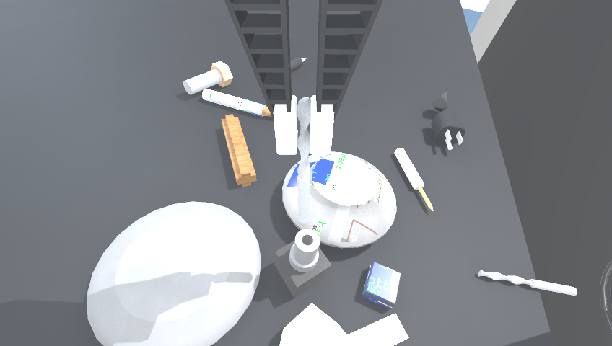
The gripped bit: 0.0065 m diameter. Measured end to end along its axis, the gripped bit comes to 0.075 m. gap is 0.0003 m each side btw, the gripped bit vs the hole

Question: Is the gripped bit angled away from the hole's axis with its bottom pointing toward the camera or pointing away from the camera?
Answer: toward

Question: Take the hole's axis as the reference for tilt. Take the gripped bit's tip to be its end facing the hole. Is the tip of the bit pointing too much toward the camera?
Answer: Yes

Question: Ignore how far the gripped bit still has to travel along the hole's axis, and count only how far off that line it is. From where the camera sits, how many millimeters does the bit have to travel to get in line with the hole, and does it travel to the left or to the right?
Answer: 5 mm, to the right

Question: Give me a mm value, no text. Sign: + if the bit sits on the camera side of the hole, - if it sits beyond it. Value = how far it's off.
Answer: -5

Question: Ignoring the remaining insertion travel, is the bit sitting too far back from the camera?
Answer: Yes.

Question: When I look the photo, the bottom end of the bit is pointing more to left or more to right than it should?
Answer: right

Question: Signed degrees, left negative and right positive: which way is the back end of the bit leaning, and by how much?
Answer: -7°

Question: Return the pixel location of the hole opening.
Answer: (307, 239)

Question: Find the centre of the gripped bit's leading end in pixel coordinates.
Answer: (303, 219)

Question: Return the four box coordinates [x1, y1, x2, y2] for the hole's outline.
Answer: [301, 234, 313, 245]

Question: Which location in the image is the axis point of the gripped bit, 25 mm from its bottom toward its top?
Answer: (303, 188)

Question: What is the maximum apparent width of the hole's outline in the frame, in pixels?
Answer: 12

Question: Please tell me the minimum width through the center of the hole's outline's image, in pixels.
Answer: 10

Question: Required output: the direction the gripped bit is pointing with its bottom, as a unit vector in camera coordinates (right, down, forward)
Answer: [-0.01, 0.76, 0.65]

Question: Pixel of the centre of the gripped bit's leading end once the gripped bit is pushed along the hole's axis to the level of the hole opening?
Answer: (301, 231)
